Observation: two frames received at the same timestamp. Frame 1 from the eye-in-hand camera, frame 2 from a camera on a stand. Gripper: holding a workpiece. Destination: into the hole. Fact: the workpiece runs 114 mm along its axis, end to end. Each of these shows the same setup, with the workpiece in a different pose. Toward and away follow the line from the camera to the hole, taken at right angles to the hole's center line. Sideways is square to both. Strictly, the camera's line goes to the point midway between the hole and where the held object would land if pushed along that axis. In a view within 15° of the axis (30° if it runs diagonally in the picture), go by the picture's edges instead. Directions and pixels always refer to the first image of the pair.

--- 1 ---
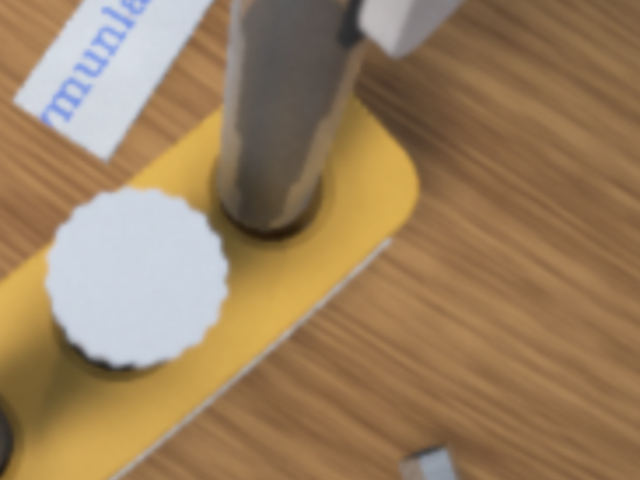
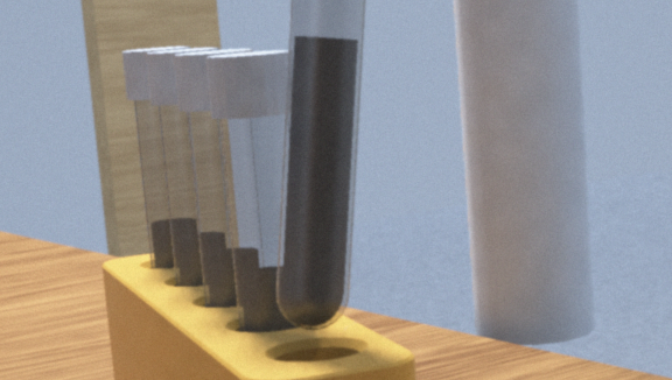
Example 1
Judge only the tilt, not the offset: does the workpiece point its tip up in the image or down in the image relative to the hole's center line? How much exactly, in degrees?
down, 6°

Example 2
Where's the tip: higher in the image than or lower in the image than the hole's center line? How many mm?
lower, 2.1 mm

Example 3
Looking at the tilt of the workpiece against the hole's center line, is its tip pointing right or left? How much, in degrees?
right, 5°

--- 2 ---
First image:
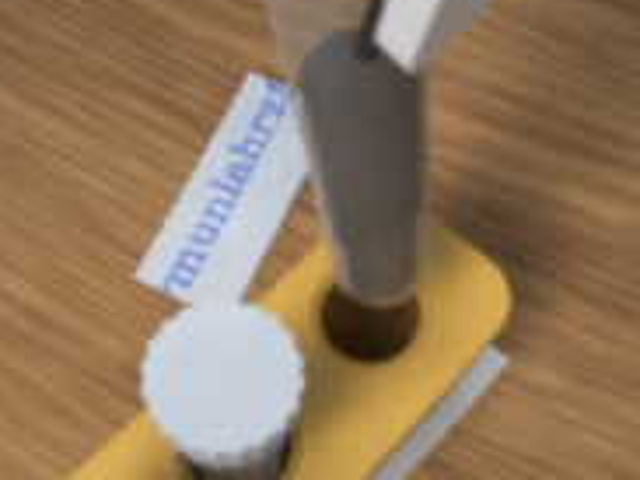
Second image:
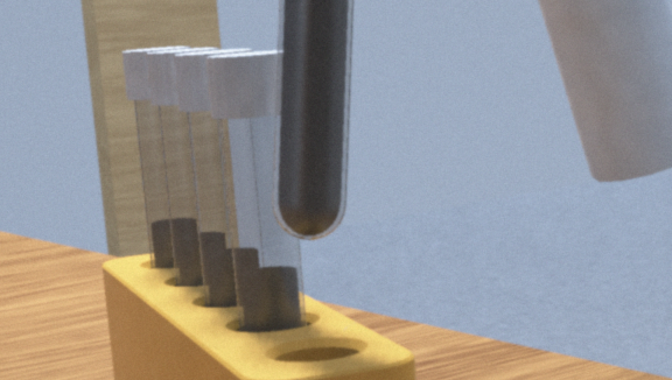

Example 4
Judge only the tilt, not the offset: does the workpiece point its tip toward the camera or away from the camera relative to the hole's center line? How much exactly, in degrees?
toward, 1°

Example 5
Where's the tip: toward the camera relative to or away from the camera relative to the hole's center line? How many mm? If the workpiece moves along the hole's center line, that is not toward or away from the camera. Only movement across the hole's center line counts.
away, 0.1 mm

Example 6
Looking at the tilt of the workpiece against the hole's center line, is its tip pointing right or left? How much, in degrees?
right, 8°
